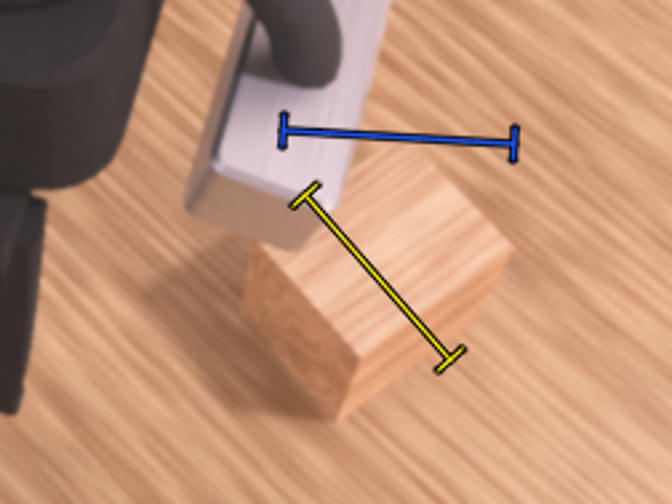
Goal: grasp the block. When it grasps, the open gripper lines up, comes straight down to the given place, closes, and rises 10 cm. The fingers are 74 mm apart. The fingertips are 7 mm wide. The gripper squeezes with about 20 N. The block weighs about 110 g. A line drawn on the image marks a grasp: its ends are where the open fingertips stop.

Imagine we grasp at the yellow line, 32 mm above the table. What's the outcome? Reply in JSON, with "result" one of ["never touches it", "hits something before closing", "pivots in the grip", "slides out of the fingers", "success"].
{"result": "success"}
